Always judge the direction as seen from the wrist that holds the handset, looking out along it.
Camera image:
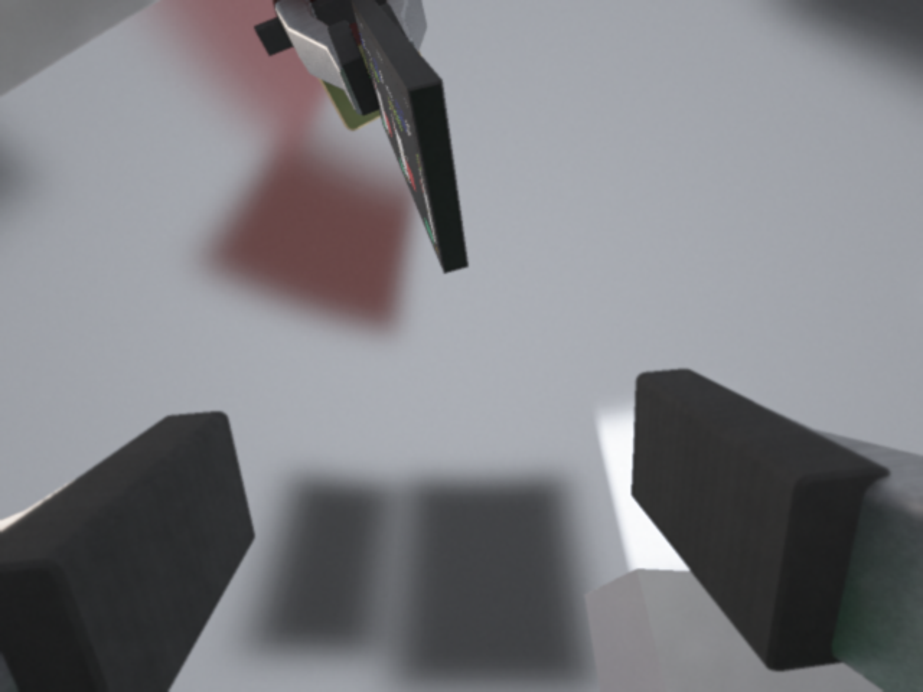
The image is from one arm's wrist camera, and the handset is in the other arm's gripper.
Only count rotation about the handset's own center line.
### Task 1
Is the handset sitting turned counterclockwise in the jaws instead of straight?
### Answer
yes
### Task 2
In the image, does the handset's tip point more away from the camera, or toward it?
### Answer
toward
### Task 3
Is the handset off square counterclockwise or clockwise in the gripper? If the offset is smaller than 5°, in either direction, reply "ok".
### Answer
counterclockwise
